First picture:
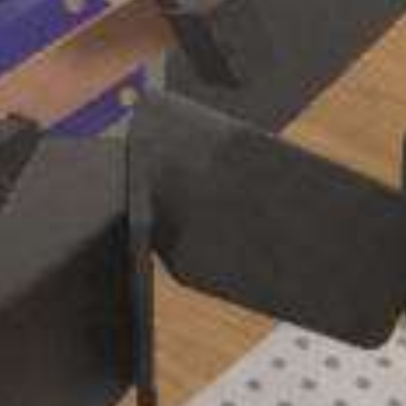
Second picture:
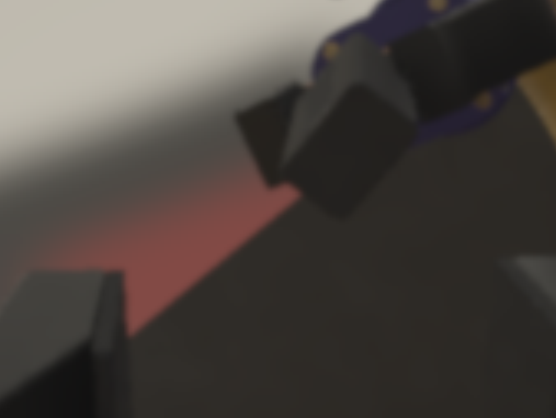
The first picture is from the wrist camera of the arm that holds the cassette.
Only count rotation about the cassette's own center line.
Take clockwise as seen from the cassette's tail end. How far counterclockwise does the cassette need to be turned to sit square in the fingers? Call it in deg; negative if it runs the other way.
24.1
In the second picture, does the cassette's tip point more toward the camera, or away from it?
toward
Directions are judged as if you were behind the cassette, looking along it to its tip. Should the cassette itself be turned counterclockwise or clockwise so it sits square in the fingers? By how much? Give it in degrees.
counterclockwise, 24.1 deg
